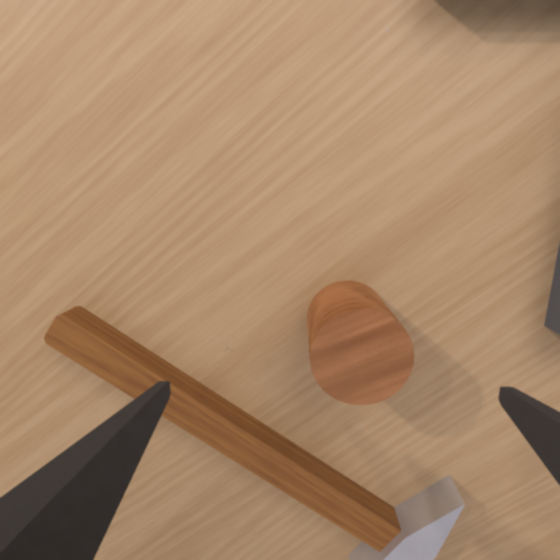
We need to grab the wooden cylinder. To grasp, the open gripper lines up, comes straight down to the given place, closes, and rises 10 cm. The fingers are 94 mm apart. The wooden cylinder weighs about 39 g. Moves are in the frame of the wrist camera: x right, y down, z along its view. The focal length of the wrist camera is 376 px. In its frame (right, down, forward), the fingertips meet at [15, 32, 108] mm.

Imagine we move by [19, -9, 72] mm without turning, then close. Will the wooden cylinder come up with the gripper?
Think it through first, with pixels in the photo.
Open fingertips: [253, 327] and [451, 329]
Their height above the table: 18 mm
Way in: clear.
The fingers overlap it by 30 mm from their tips.
Width at the pads: 40 mm
Once gripped, the pads press on it head-on.
Weight: about 39 g
Center of mass: [353, 336], 1 mm horizontally from the middle of where it's gripped
The pads can hold that.
Answer: Yes.

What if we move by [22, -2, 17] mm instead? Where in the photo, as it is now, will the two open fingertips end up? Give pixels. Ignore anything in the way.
[249, 366] and [535, 370]
